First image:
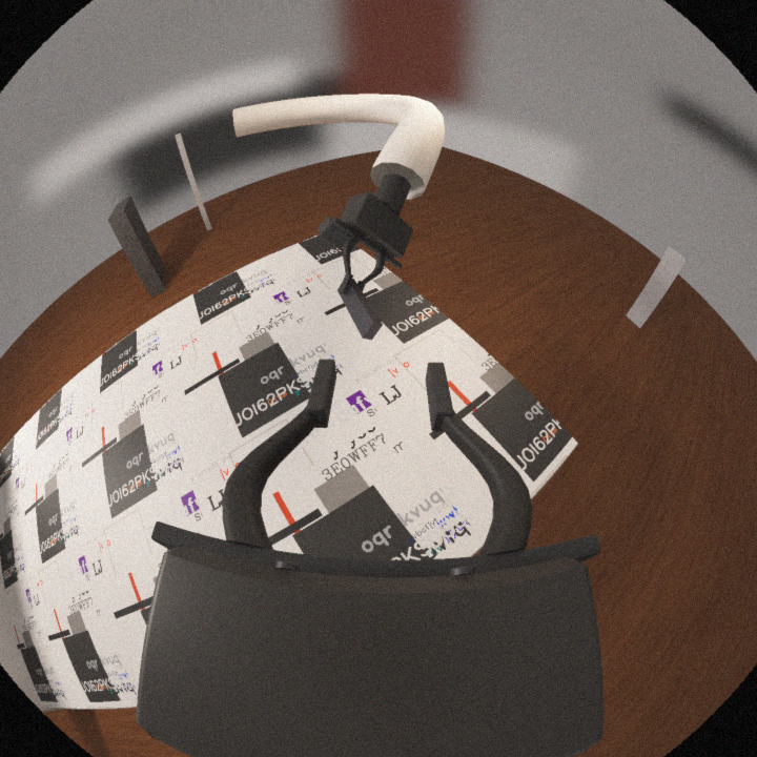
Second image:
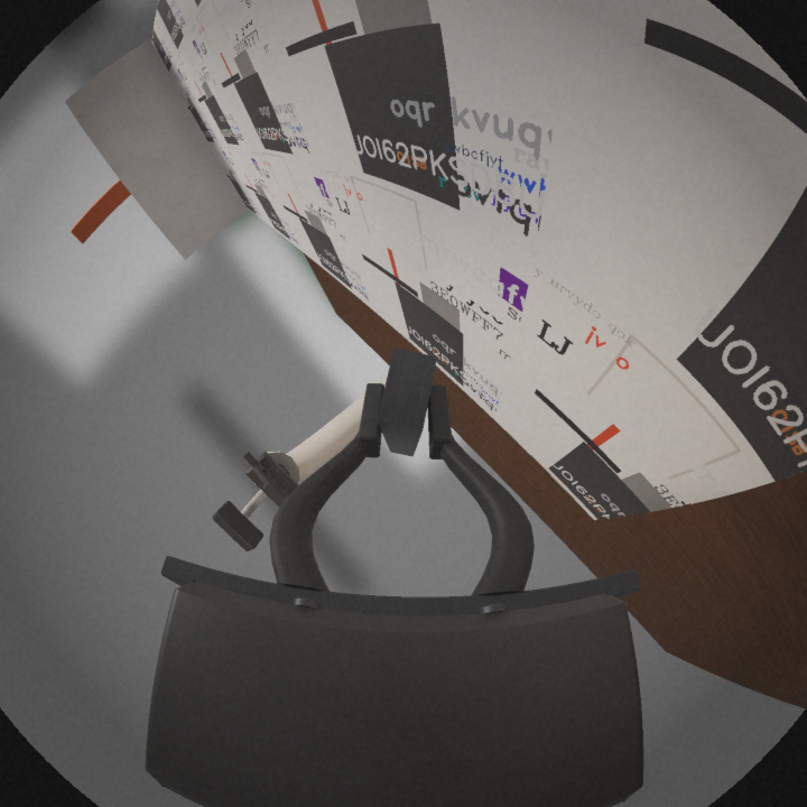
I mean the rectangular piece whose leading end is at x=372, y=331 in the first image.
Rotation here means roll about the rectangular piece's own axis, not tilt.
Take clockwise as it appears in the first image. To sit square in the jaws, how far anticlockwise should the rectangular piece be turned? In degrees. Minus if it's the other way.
-10.2
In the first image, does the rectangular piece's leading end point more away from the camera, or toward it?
Toward
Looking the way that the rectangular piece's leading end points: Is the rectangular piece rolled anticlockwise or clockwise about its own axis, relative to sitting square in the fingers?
Clockwise
